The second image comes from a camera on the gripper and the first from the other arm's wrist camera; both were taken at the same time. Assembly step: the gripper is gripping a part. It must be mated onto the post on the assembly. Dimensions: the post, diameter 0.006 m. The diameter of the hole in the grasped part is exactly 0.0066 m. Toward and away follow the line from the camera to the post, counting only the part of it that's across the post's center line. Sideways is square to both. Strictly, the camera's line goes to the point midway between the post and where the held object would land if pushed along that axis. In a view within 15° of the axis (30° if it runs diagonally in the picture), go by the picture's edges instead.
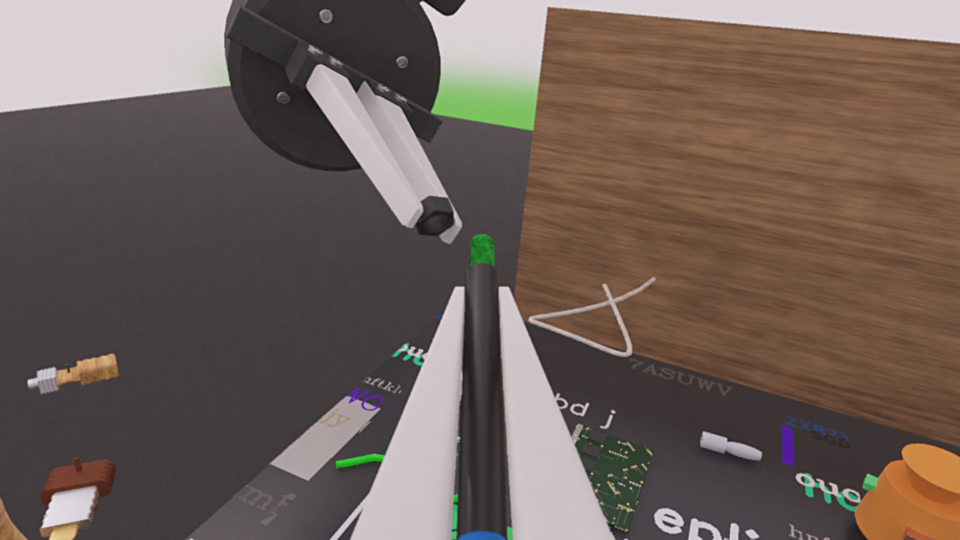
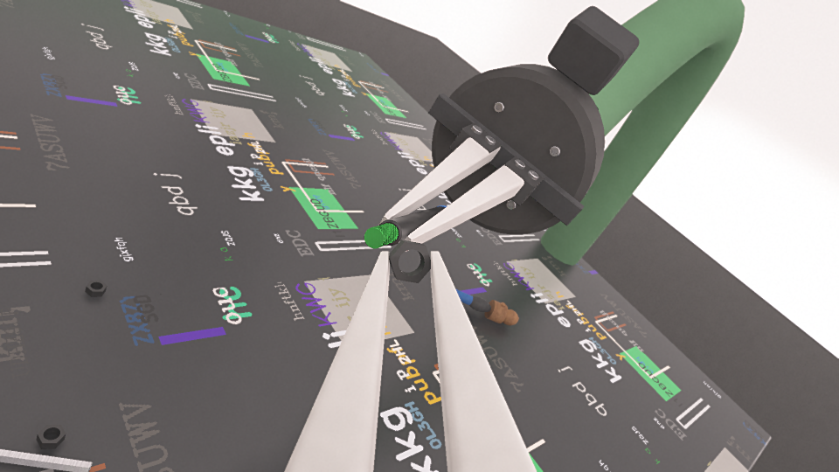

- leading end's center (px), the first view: (436, 224)
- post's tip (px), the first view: (481, 243)
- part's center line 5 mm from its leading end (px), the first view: (430, 209)
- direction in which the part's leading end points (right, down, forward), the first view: [0.34, 0.78, -0.52]
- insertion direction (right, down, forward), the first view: [0.00, 0.61, -0.79]
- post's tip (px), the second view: (373, 238)
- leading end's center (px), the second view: (408, 259)
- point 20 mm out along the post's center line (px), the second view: (343, 248)
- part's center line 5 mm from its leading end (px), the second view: (411, 262)
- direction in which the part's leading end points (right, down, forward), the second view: [-0.19, -0.10, 0.98]
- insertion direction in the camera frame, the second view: [0.27, -0.11, 0.96]
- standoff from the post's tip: 4 mm
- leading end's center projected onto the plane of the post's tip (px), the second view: (412, 257)
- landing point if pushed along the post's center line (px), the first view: (435, 233)
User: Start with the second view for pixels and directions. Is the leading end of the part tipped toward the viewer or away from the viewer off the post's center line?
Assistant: away
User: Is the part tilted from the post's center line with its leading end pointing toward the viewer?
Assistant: no
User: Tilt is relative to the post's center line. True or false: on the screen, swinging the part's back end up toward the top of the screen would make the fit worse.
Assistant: False
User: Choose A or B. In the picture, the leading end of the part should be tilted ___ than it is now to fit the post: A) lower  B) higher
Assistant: A
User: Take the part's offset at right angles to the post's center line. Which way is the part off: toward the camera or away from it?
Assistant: Toward the camera, 8 mm.
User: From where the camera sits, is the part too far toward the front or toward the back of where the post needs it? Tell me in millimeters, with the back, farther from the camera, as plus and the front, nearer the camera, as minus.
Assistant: -8 mm
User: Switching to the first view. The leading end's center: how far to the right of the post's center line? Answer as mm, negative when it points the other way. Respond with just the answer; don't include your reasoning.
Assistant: -12
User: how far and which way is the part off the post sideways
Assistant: 12 mm left
